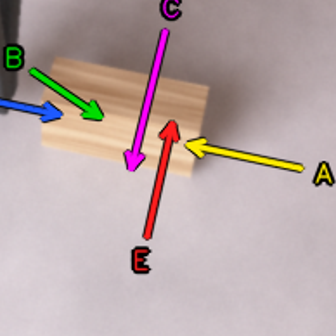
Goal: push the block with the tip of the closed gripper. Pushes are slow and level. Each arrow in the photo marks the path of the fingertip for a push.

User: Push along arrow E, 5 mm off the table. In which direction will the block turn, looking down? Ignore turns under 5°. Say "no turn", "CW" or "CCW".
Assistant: CCW
